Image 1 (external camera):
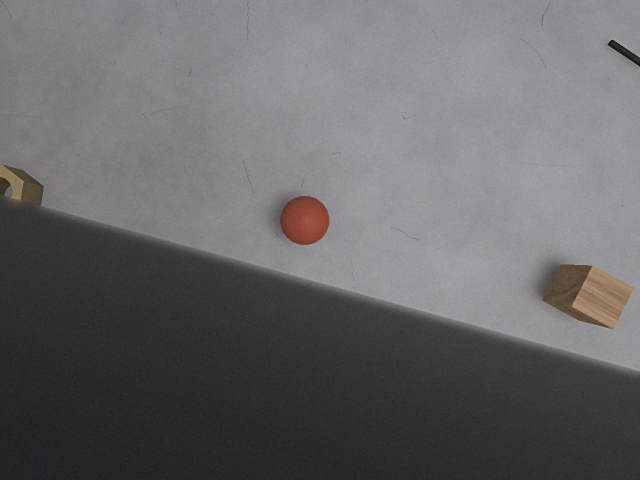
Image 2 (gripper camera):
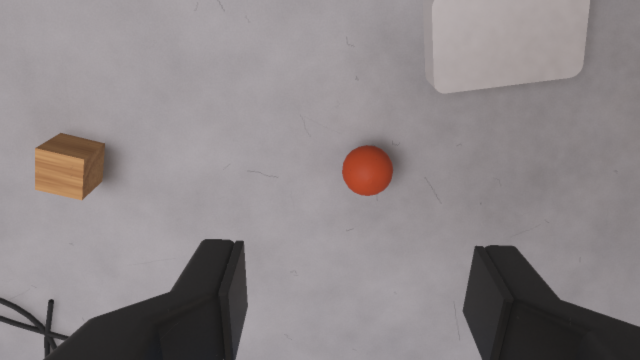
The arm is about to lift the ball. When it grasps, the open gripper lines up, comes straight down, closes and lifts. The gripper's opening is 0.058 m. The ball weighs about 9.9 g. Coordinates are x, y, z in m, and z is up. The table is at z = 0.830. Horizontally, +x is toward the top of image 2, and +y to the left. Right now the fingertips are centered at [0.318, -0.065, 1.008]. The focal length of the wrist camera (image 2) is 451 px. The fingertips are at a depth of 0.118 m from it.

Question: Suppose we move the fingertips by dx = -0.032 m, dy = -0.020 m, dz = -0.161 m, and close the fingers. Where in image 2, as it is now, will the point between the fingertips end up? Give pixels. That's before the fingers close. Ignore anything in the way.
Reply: [371, 160]

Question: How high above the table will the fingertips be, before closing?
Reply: 0.017 m

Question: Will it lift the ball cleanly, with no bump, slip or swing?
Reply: Yes.

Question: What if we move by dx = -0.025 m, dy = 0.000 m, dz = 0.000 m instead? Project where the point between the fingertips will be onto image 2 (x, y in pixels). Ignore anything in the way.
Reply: [354, 348]

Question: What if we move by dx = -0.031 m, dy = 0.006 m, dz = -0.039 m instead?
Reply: [330, 280]

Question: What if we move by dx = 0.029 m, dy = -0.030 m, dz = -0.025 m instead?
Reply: [458, 141]

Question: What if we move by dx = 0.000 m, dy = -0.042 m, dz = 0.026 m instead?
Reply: [565, 354]

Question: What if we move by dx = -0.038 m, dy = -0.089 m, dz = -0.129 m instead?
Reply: [500, 191]

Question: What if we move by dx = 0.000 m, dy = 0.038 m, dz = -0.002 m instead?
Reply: [214, 270]

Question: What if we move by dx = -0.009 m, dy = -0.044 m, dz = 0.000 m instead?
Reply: [517, 306]
